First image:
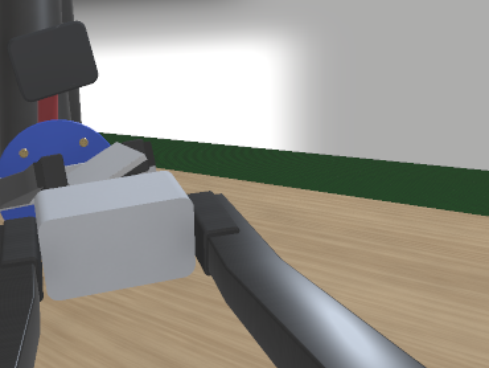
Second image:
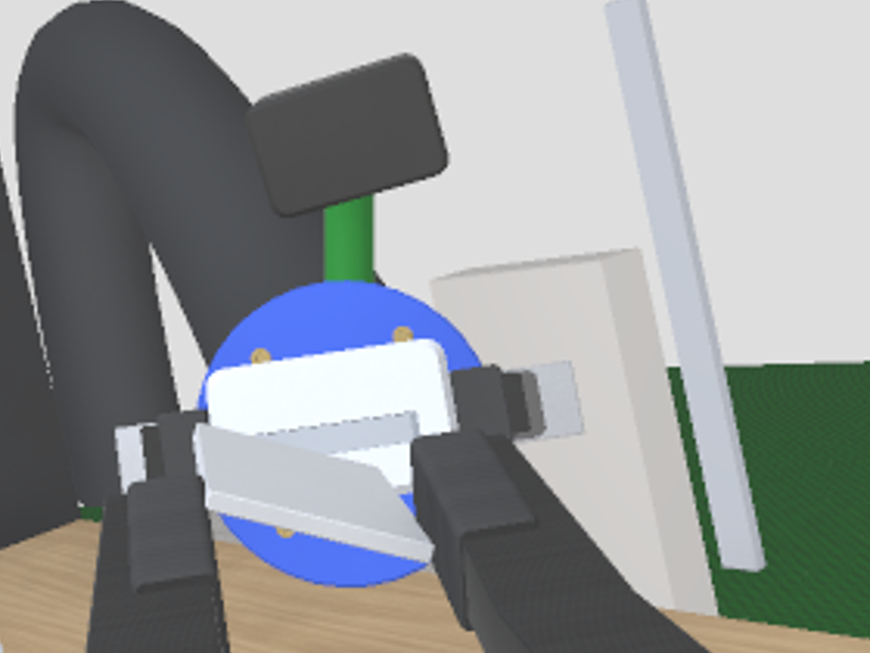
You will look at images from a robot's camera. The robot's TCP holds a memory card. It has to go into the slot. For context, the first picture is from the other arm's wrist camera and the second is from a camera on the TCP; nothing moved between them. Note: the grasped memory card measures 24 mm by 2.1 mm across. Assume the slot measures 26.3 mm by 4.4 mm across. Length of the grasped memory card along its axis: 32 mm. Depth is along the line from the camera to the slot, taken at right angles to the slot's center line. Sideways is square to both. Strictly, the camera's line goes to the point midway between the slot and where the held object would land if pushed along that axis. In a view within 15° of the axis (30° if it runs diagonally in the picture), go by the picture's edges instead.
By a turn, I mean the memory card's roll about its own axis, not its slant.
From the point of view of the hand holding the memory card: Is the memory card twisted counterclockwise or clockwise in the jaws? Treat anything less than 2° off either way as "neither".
Clockwise
